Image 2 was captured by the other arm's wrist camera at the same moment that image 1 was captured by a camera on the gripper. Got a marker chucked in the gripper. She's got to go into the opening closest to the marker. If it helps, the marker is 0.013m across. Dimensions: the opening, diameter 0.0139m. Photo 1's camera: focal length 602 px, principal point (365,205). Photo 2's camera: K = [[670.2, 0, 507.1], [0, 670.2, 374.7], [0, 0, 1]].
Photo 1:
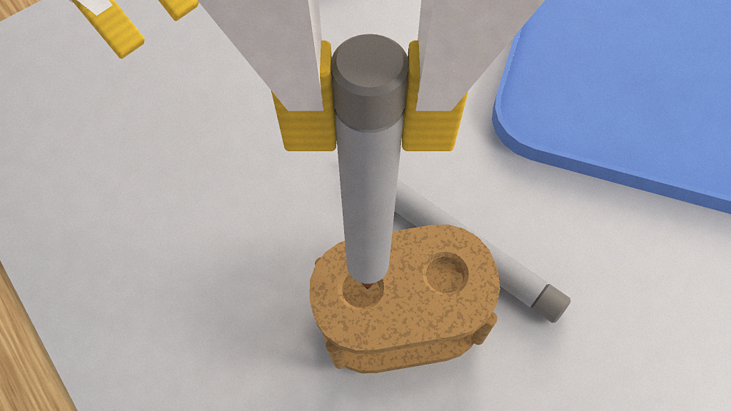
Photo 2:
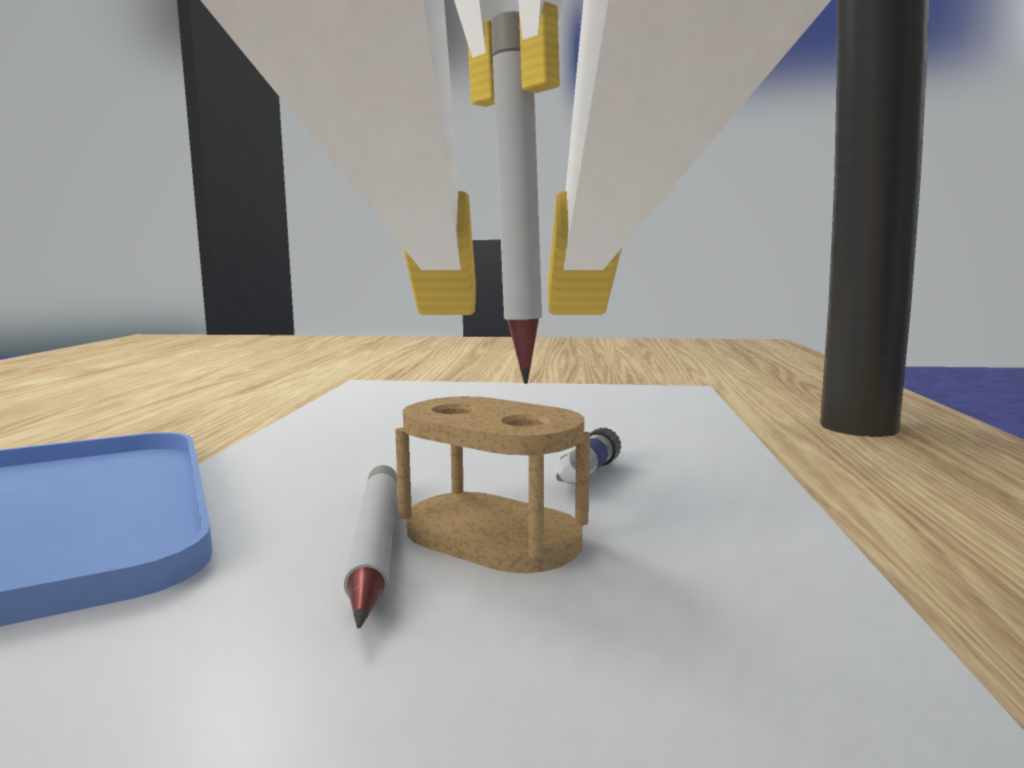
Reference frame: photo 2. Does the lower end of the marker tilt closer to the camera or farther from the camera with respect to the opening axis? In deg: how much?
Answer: Closer, 1°
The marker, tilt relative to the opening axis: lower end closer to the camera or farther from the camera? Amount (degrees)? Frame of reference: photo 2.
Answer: Closer, 1°
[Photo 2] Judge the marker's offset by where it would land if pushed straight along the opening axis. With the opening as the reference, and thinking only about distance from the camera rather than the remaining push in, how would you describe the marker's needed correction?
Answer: Closer to the camera
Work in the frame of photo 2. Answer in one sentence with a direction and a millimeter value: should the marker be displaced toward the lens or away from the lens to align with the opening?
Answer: It should be displaced 4.5 mm toward the lens.
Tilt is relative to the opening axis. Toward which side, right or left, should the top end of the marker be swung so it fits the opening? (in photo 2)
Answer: right
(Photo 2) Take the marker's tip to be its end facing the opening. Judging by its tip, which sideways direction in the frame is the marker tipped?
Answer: Right
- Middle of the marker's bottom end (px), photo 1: (367,287)
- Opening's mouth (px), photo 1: (360,287)
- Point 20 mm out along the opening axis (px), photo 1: (358,269)
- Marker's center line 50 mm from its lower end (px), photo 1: (368,227)
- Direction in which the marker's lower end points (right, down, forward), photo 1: [0.00, 0.44, 0.90]
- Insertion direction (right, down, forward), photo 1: [0.04, 0.42, 0.91]
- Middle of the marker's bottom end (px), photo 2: (525,383)
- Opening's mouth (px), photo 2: (525,420)
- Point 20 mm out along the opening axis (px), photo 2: (525,362)
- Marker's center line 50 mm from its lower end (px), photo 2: (520,236)
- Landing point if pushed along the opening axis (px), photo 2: (525,417)
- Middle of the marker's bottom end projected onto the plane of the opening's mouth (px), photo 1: (368,296)
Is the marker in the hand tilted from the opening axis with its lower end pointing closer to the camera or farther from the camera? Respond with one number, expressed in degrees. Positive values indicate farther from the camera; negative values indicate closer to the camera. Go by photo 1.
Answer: -1
